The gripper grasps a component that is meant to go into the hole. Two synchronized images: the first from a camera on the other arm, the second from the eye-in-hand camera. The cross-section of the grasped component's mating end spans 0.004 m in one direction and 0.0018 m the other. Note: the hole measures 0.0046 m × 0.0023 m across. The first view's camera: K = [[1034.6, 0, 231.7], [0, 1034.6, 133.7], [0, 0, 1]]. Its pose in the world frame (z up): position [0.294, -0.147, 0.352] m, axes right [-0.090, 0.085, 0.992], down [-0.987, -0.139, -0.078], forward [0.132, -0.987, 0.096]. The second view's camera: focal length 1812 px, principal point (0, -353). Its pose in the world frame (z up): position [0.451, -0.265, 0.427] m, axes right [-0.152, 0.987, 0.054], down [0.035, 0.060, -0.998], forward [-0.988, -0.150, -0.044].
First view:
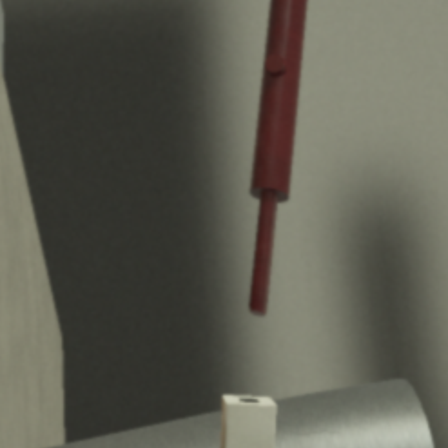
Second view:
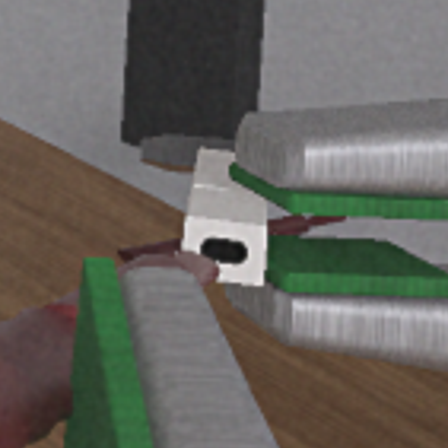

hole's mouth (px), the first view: (248, 400)
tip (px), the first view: (257, 313)
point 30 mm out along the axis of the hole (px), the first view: (262, 139)
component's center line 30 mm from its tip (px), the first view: (281, 77)
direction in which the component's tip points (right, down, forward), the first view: [-0.11, 0.94, -0.32]
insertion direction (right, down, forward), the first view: [-0.05, 0.99, -0.14]
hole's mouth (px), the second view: (224, 250)
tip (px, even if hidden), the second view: (200, 264)
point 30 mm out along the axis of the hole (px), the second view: (217, 333)
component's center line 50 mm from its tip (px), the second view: (40, 363)
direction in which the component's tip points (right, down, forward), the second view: [0.31, 0.19, 0.93]
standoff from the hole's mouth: 9.7 mm
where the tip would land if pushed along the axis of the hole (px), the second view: (203, 241)
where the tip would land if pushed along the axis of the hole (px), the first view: (253, 398)
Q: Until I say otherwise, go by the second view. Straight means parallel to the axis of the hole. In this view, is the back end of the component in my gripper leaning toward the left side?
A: Yes
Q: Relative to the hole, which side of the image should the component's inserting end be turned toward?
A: Left
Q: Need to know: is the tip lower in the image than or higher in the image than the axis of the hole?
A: higher
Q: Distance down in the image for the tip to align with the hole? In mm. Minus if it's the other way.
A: 0.8
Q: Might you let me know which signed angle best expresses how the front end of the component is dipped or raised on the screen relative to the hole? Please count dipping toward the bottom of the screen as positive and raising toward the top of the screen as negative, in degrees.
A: +5°
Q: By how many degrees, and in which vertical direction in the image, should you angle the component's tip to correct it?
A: 5° up
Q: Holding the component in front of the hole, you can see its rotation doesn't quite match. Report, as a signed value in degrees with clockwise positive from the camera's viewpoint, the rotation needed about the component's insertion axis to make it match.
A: -17 degrees
